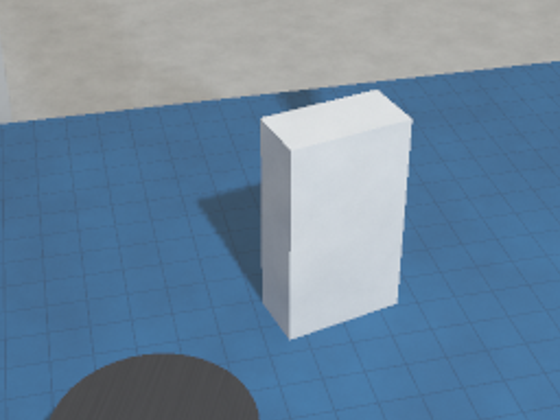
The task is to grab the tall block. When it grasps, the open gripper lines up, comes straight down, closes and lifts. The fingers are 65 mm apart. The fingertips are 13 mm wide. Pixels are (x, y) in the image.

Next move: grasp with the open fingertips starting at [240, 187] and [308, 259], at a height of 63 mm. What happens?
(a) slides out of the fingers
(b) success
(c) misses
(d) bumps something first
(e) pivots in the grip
b
